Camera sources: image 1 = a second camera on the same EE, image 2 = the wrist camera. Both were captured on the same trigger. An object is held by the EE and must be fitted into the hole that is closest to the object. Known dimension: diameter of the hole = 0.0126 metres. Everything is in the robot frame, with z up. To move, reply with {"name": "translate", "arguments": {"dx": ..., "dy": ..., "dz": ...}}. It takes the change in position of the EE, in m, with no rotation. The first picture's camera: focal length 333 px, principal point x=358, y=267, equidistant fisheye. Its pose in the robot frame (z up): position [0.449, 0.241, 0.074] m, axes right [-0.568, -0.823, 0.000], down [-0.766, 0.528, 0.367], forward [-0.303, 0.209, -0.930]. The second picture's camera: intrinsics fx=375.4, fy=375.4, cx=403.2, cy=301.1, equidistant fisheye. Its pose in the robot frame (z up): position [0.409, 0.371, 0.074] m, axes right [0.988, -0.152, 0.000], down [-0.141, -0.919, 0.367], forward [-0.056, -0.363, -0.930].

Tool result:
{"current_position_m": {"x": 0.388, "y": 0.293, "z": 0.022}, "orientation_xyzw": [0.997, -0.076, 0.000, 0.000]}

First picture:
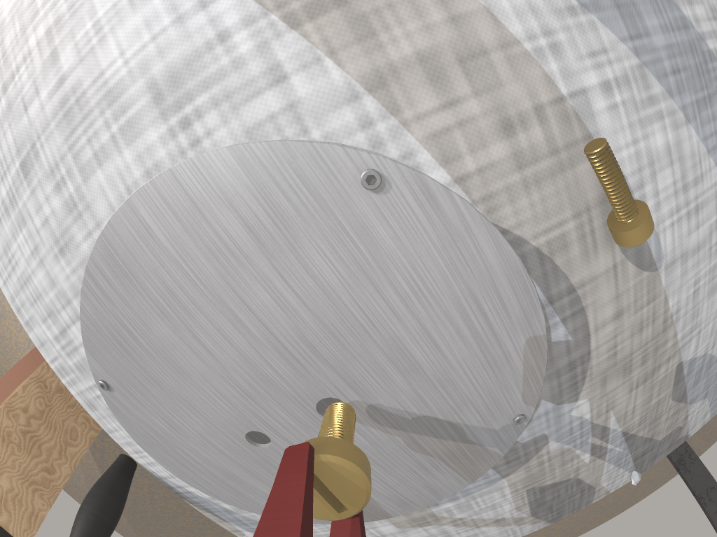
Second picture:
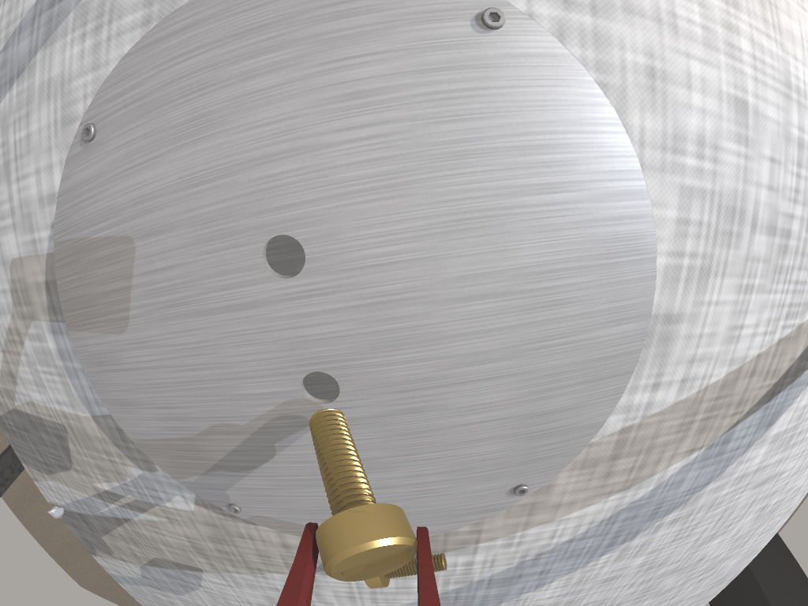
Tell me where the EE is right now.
{"x": 0.388, "y": 0.293, "z": 0.022}

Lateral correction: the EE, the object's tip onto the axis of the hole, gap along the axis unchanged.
{"name": "translate", "arguments": {"dx": -0.002, "dy": 0.007, "dz": 0.000}}

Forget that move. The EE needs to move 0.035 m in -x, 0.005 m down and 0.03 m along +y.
{"name": "translate", "arguments": {"dx": -0.035, "dy": 0.030, "dz": -0.005}}
